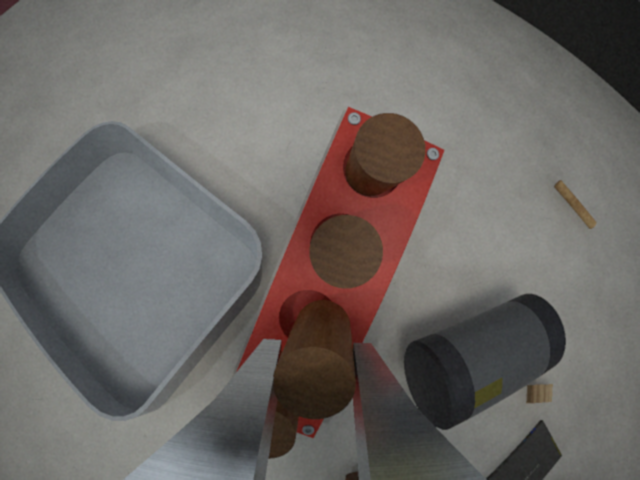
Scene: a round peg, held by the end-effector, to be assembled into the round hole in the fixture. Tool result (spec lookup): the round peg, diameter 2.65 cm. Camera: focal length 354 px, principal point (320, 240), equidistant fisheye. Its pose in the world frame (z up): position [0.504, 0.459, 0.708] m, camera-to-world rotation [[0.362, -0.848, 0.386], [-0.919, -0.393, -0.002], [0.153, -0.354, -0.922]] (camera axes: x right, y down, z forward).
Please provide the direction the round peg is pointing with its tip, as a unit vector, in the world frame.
[0.46, -0.03, -0.89]
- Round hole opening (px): (308, 318)
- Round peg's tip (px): (323, 326)
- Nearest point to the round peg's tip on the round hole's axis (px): (307, 323)
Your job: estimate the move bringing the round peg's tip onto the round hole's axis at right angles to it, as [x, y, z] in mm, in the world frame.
[-1.6, 7.5, -0.8]
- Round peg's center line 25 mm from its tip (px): (320, 344)
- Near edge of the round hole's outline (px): (311, 290)
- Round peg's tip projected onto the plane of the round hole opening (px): (323, 321)
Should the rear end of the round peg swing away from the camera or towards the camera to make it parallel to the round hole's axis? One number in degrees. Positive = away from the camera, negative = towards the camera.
-1
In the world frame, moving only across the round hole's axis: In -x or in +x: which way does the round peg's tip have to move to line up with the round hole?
-x
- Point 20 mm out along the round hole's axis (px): (306, 330)
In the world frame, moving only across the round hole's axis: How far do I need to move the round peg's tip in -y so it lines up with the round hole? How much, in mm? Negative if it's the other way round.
-7.5
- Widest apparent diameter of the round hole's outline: 59 px
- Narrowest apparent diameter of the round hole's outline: 56 px
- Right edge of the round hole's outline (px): (337, 321)
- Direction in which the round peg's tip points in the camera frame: [0.05, -0.06, 1.00]
